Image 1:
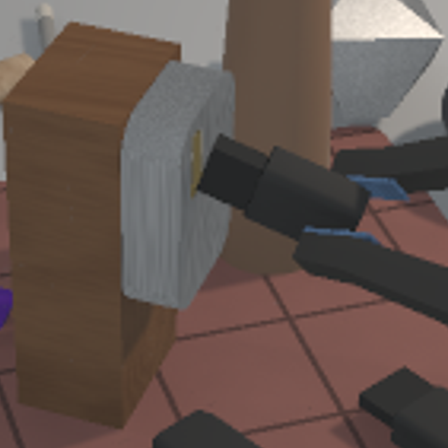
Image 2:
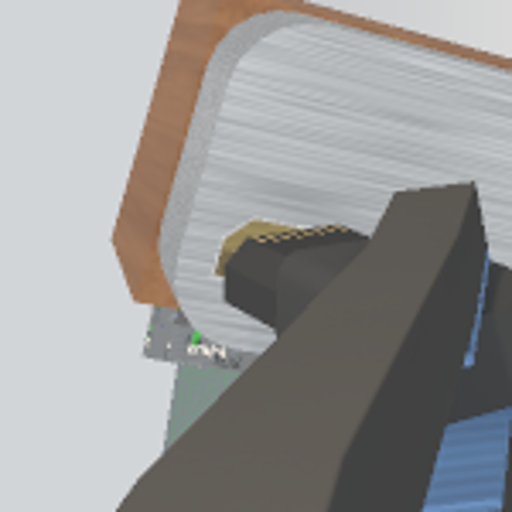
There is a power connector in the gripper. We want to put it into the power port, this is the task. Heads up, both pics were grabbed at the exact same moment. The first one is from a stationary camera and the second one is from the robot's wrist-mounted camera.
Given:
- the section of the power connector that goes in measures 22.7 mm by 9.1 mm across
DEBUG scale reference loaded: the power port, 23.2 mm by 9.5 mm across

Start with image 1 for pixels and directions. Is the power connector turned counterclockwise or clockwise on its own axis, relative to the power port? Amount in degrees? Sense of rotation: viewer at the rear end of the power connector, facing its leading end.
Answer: counterclockwise, 14°
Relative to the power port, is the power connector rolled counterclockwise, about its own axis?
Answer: yes
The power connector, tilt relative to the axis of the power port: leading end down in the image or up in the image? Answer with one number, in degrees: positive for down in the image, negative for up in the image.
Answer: -12
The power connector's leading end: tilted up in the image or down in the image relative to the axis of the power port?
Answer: up
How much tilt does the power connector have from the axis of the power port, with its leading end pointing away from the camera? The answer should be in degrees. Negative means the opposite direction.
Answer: -14
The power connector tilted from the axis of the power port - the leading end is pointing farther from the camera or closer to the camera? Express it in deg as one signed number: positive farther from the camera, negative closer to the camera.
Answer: -14
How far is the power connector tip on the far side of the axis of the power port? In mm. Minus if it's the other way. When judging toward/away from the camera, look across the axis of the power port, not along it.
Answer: 0
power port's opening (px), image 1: [196, 161]
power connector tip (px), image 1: [208, 158]
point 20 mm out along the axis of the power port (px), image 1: [257, 175]
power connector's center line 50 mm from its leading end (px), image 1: [354, 224]
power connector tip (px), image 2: [291, 259]
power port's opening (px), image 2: [295, 258]
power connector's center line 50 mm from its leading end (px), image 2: [502, 358]
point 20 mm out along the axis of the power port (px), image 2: [327, 297]
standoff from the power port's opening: 4 mm
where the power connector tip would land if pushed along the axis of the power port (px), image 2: [286, 252]
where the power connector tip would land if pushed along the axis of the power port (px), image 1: [197, 156]
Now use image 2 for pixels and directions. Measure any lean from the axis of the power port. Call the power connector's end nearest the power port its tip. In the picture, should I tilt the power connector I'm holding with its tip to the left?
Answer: No
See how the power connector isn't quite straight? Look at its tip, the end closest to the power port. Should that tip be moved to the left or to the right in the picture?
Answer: Right
